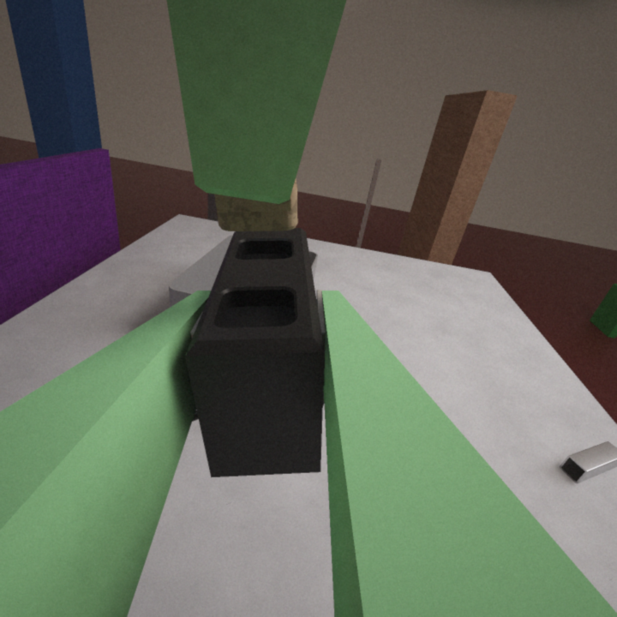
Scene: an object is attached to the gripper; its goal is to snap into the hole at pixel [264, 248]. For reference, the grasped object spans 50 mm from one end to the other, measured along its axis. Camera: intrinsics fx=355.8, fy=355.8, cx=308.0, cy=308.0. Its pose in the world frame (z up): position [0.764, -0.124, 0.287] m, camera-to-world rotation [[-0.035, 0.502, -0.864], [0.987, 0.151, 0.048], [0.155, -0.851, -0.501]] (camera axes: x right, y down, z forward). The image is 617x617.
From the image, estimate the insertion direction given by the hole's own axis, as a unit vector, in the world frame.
[0.00, 0.15, -0.99]

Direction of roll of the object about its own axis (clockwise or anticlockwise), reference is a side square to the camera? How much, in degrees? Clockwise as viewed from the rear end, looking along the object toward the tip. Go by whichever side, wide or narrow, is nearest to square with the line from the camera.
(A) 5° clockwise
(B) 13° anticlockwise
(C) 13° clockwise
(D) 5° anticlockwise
A

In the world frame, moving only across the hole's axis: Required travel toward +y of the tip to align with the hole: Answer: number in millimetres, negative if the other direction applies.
-4

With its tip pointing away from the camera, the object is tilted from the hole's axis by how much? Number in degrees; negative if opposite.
0

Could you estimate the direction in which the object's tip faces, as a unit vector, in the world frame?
[-0.01, 0.15, -0.99]

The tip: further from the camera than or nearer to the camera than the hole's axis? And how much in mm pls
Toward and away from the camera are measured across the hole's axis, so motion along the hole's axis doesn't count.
Nearer, 31 mm

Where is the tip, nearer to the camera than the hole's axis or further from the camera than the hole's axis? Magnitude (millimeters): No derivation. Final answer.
Nearer, 31 mm

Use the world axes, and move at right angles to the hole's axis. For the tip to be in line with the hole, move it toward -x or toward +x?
-x

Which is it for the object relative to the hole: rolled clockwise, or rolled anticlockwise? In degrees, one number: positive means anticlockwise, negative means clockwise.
0

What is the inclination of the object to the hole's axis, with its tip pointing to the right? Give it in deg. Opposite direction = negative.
0
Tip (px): [260, 219]
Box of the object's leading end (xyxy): [219, 209, 296, 231]
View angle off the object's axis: 73°
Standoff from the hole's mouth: 19 mm
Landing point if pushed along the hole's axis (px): [264, 286]
